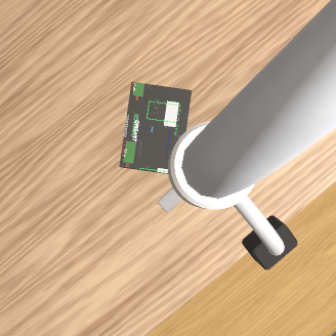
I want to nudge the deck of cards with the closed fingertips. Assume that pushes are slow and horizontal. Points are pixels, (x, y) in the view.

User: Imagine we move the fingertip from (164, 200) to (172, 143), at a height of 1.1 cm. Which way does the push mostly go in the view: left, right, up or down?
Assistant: up

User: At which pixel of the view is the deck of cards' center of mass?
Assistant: (155, 129)

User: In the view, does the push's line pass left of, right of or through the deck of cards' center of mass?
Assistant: Right of it

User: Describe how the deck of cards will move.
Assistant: It slides, and turns counterclockwise by about 25° (seen from above).
